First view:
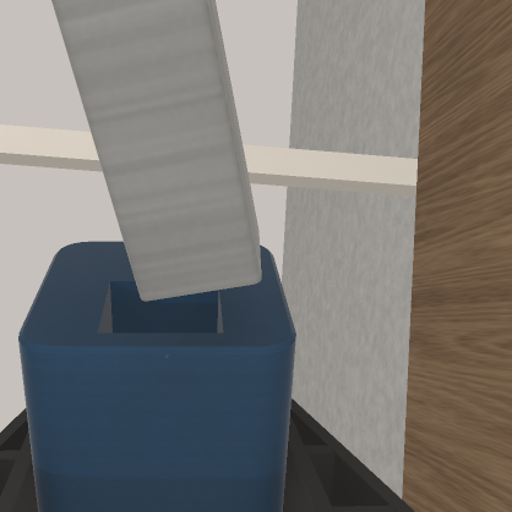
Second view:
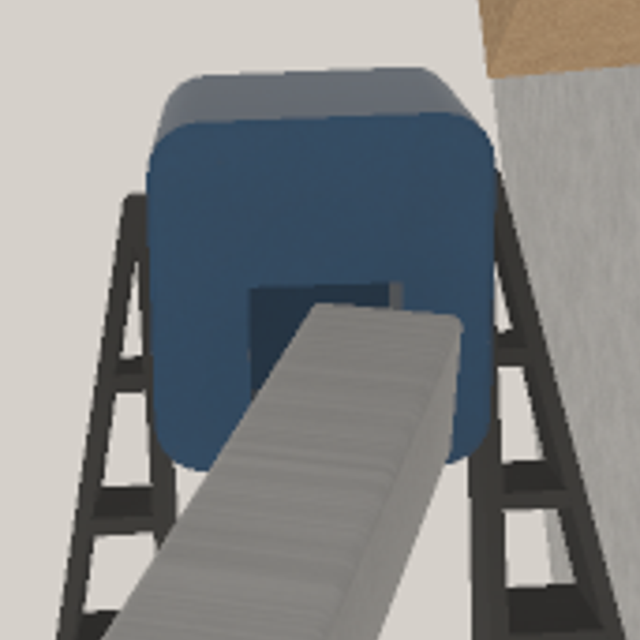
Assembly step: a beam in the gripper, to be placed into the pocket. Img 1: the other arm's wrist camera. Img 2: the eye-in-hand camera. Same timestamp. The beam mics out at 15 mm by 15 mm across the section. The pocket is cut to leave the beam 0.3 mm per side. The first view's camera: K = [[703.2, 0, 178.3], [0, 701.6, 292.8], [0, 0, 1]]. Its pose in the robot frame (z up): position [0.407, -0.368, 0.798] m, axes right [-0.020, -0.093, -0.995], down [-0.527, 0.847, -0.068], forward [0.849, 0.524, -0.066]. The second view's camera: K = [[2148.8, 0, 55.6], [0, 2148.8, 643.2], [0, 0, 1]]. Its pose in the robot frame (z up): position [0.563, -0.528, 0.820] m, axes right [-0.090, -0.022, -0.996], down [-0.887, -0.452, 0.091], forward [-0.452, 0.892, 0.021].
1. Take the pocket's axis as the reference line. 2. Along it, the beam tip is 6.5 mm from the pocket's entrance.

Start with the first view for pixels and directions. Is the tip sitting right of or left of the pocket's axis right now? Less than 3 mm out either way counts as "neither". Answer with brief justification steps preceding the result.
Tip at [202, 262], pocket at [162, 305]
Gap along the axis ≈ 6.5 mm
Pushed straight in, it lands at [202, 307]
Its miss has a component of 39.5 px right
Scale that way ≈ 7.5 px/mm
Offset = 39.5 / 7.5 = 5.3 mm
So: right
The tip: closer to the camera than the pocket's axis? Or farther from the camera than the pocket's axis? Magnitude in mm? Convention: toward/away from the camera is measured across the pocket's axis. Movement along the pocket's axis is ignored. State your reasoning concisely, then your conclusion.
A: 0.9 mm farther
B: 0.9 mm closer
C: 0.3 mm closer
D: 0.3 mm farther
The first view: tip at [202, 262], pocket at [162, 305]
The second view: tip at [381, 381], pocket at [325, 360]
Let g be the gap along the axis, d the offset away from the first view's camera, and s the offset to the right in the first view
s ≈ 5.3 mm
In the first view it looks 5.4 mm out along the axis: 0.9 g + 0.44 d - 0.01 s = 5.4
In the second view it looks 3.0 mm out along the axis: 0.23 g - 0.96 d + 0.13 s = 3.0
Solving: g = 6.5 mm, d = -0.9 mm
So: B
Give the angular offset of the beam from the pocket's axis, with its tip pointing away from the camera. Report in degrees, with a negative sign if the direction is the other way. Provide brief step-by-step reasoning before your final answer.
If it were straight, the beam would be seen about 67° from end-on
It's seen about 62° from end-on
Its rear end leans 67 - 62 = 5° closer to the camera, so its tip points farther from the camera
So: 5
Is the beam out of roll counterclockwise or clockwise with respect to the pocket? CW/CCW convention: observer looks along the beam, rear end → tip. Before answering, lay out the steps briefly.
Across its tip, its midline runs from [146, 272] to [260, 253]
Matched to the pocket, that would run from [146, 274] to [260, 251]
So it's rolled about 4° clockwise
So: clockwise
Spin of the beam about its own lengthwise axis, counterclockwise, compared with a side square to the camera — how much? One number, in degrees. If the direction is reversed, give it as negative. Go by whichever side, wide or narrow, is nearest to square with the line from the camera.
-9
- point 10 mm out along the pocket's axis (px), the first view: [161, 235]
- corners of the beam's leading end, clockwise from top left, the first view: [152, 245], [258, 227], [261, 283], [139, 302]
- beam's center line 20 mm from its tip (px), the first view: [166, 112]
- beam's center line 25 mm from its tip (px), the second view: [336, 471]
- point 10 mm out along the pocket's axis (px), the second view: [329, 383]
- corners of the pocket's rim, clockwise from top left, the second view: [248, 287], [402, 282], [401, 431], [251, 435]
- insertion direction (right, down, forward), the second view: [0.08, -0.35, 0.93]
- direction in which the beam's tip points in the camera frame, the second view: [0.29, -0.43, 0.85]
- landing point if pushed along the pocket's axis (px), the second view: [377, 365]
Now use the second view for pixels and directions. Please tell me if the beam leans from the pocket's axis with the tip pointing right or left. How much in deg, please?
12° right
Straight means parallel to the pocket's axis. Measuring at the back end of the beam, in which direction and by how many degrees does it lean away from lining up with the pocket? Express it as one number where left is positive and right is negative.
+12°
